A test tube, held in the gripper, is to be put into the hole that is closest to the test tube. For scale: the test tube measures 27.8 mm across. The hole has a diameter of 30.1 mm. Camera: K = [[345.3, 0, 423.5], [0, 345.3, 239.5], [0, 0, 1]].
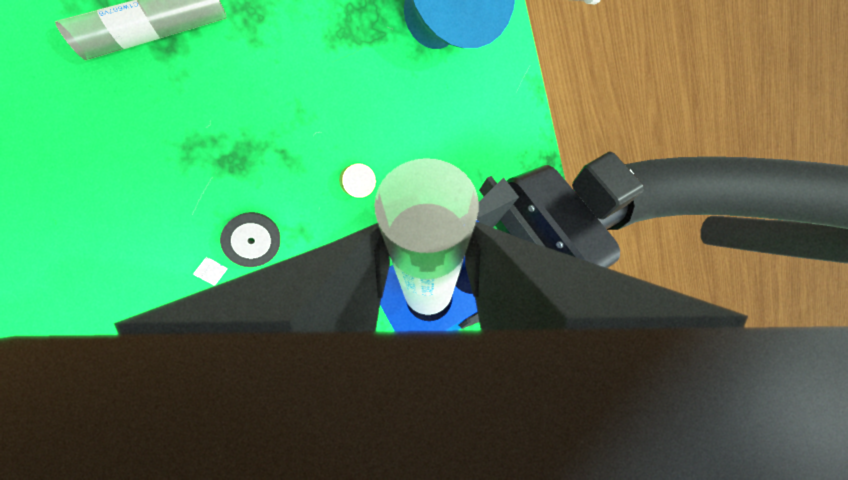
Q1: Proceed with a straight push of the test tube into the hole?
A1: Yes. It's lined up and straight, so slide it straight in.
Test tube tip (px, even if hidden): [427, 290]
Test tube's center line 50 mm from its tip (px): [427, 267]
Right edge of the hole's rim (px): [452, 297]
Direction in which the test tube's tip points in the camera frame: [0.01, 0.34, 0.94]
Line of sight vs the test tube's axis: 12°
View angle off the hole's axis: 11°
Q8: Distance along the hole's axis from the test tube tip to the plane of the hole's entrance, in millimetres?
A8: Unclear from nearly end-on: about 11 to 34 mm. A side view would help.
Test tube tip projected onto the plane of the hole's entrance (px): [428, 297]
